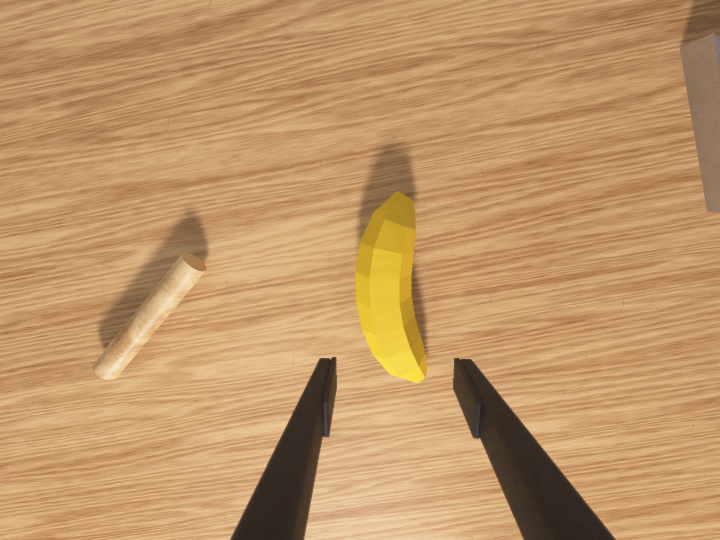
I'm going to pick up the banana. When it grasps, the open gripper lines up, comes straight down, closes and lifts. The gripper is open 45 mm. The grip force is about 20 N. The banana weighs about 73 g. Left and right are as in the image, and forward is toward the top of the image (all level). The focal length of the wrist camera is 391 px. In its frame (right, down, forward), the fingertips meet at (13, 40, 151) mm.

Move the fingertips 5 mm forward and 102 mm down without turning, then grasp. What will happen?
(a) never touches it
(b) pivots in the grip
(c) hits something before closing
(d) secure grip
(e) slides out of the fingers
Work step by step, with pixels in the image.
Open fingertips: (349, 289) and (419, 289)
Their height above the table: 10 mm
Way in: clear.
The fingers overlap it by 20 mm from their tips.
Width at the pads: 35 mm
Once gripped, the pads press on it about 5° from head-on.
Weight: about 73 g
Center of mass: (390, 297), 5 mm horizontally from the middle of where it's gripped
The pads can hold that.
Answer: d
